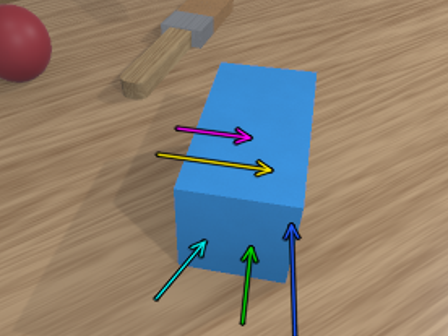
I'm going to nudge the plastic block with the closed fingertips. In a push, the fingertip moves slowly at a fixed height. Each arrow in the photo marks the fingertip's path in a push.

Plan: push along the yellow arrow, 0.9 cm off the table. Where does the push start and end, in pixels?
From (157, 154) to (270, 170)

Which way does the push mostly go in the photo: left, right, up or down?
right

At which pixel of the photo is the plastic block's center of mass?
(250, 164)

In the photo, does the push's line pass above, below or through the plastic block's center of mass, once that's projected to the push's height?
Above it

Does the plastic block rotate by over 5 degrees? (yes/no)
yes
